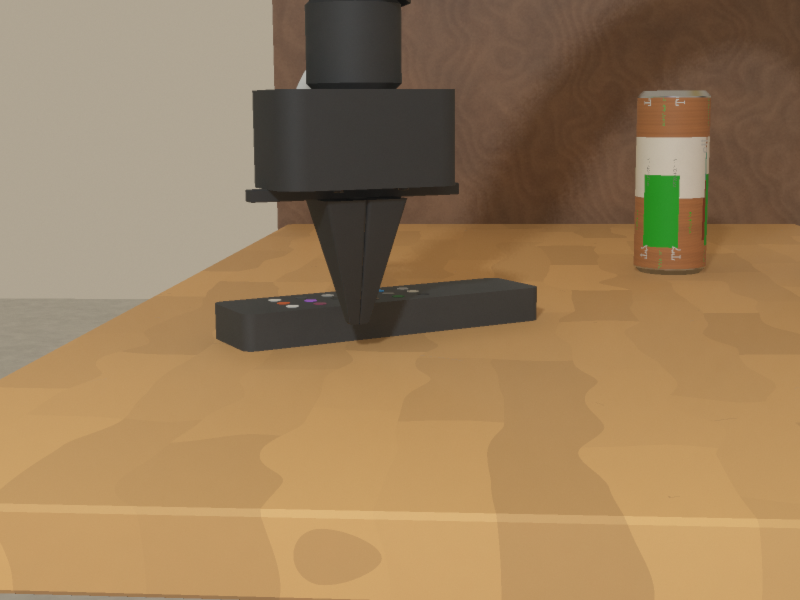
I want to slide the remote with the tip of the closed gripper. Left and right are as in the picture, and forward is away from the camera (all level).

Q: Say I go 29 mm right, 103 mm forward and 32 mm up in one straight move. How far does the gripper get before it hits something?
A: All the way
